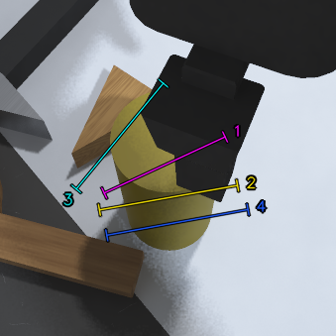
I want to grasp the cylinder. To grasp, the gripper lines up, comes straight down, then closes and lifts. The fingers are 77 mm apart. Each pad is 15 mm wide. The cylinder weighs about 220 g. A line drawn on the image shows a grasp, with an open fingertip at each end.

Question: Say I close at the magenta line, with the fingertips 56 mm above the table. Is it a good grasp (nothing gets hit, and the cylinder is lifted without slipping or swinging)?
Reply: Yes
